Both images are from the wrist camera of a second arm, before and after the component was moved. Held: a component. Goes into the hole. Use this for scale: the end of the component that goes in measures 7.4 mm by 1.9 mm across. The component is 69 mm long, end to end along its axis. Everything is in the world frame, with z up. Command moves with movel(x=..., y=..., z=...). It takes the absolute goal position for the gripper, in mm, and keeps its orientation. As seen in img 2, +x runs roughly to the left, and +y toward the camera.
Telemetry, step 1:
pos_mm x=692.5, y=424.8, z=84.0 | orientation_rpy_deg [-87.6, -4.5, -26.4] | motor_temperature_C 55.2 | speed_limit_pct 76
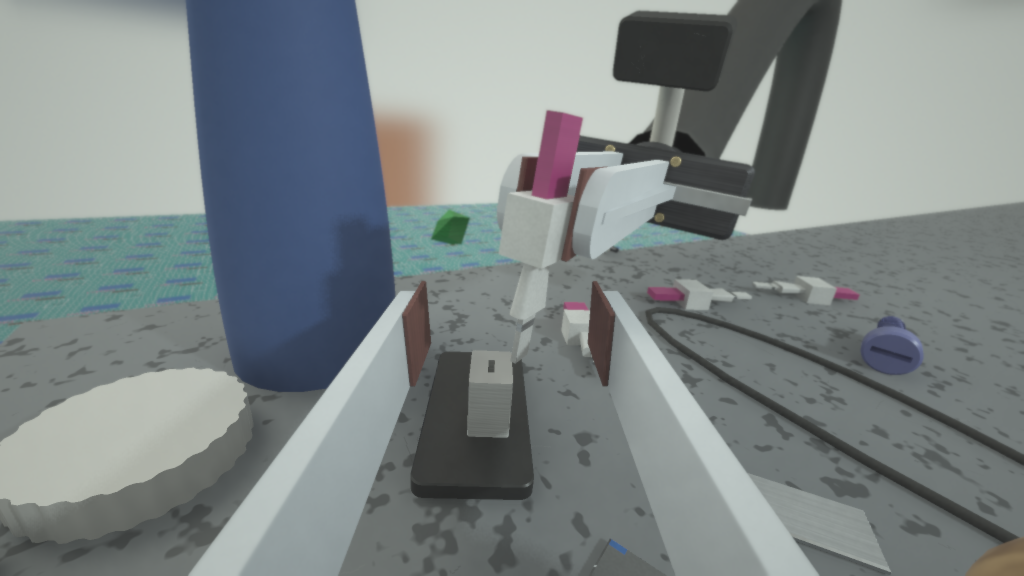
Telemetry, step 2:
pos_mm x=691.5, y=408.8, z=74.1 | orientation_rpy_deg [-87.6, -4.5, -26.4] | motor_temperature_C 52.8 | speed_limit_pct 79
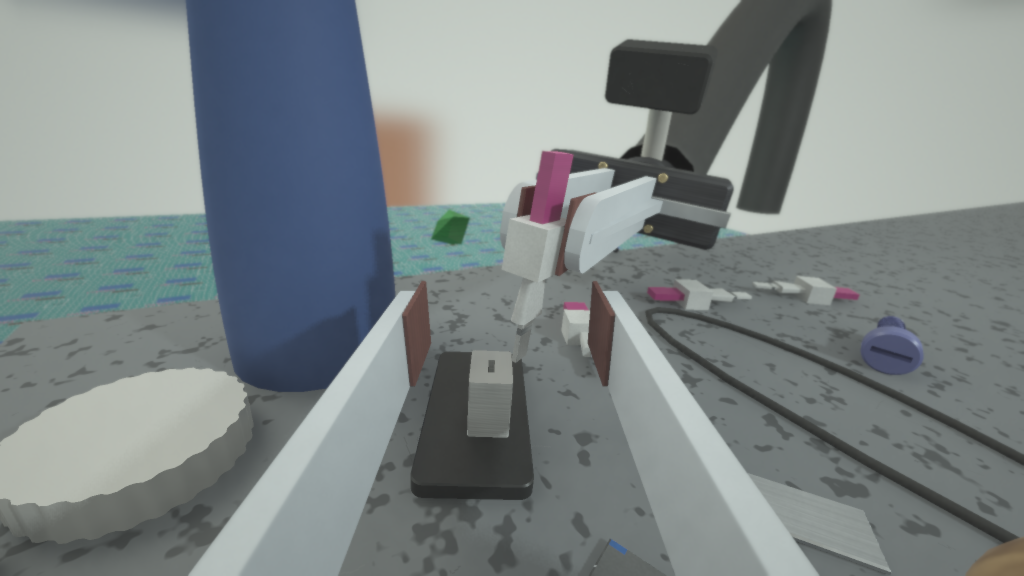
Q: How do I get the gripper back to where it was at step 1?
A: movel(x=692.5, y=424.8, z=84.0)
